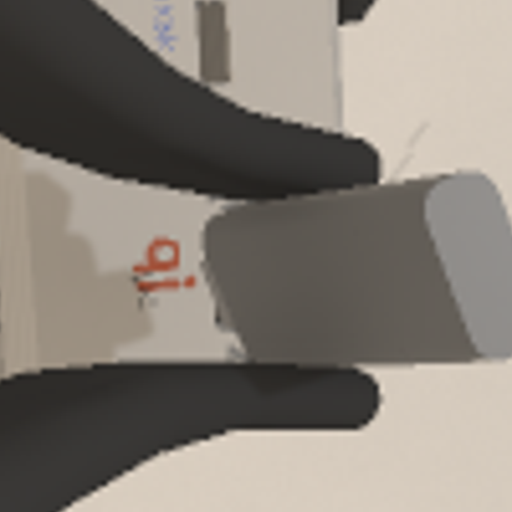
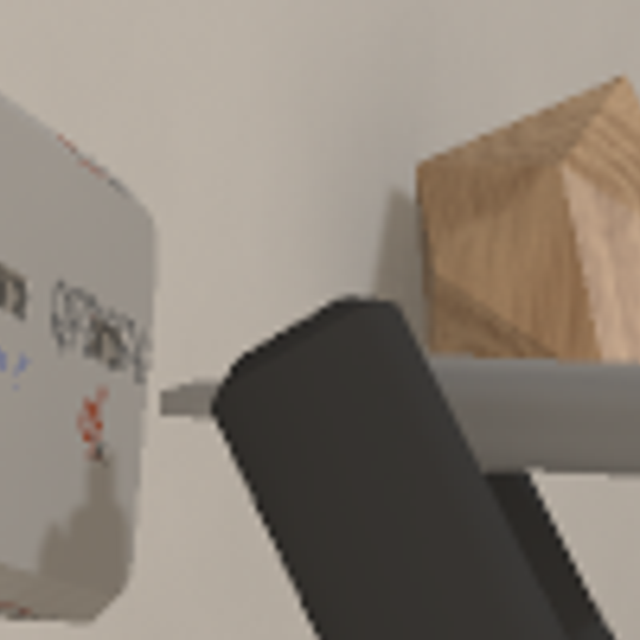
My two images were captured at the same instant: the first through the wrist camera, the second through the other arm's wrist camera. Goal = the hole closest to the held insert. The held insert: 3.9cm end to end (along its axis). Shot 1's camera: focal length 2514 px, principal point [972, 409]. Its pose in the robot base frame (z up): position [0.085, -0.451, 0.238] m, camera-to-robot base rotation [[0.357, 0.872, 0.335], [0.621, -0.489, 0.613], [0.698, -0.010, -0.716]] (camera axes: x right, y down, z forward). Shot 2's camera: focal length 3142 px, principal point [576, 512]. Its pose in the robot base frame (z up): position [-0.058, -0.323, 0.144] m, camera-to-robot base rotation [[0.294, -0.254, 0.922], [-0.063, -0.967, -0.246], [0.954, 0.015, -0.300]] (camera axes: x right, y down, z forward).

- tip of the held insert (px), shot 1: [220, 291]
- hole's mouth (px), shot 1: [228, 281]
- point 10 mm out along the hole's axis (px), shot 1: [292, 293]
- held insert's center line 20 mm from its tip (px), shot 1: [347, 279]
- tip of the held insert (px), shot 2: [177, 398]
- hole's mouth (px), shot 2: [107, 344]
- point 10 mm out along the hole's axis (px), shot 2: [257, 350]
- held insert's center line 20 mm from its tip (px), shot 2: [471, 411]
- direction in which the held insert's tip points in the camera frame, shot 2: [-0.95, -0.05, 0.31]
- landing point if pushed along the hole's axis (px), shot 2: [103, 395]
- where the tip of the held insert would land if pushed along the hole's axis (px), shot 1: [189, 285]
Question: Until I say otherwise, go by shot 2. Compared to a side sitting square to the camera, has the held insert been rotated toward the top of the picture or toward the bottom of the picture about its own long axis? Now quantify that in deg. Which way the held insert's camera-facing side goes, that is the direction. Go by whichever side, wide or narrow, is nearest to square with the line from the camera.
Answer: Hard to tell from this view: somewhere between 23 deg up and 12 deg down. A closer look or another angle would help.
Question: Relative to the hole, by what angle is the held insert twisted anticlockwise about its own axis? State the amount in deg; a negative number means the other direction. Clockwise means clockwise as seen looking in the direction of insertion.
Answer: 16
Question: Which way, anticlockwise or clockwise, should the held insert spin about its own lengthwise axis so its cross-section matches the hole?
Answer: clockwise
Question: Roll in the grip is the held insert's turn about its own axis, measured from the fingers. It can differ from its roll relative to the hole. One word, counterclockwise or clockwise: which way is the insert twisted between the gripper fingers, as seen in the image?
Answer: counterclockwise
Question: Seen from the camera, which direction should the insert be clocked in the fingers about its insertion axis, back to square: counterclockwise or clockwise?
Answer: clockwise
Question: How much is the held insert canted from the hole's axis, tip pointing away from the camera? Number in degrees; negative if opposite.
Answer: 8
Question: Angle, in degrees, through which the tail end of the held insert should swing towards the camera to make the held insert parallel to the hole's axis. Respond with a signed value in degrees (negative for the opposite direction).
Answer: -8
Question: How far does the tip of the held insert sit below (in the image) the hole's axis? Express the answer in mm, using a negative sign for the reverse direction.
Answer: 3.2
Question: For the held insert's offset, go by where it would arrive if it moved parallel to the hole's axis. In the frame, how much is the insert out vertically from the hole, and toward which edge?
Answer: 3.2 mm, toward the bottom edge
